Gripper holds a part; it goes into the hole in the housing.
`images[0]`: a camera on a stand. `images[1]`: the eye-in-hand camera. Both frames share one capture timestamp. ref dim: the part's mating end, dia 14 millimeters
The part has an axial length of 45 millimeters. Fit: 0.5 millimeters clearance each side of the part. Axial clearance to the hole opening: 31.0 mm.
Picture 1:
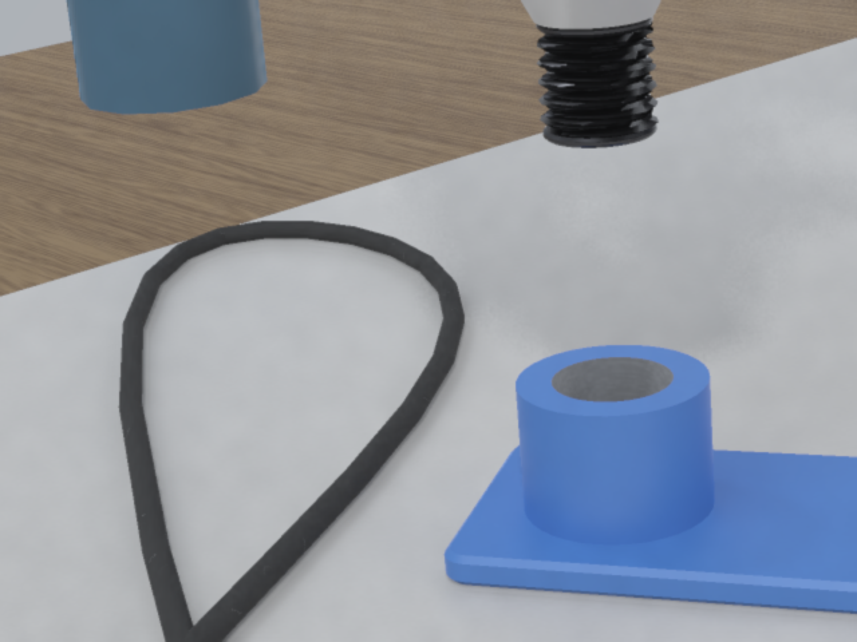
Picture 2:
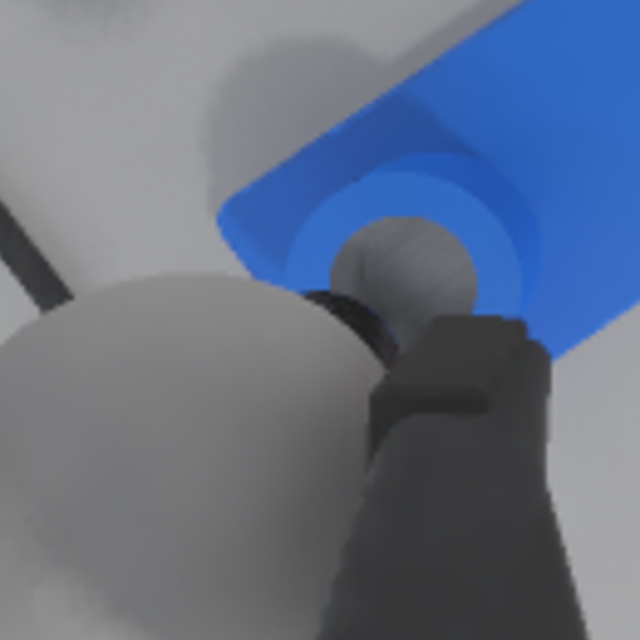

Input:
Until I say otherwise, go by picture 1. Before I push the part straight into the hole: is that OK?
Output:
Yes. It's lined up and straight, so guide it straight in.
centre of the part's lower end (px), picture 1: (599, 134)
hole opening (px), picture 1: (612, 378)
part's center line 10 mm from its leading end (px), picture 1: (595, 50)
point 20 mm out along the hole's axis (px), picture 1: (603, 223)
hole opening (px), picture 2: (403, 287)
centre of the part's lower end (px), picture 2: (319, 370)
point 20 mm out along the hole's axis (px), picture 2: (352, 336)
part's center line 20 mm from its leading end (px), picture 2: (237, 448)
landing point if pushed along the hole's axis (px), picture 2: (405, 287)
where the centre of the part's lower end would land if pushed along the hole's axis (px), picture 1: (613, 379)
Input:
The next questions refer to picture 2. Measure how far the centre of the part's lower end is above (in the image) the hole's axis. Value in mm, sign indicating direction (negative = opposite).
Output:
0.0
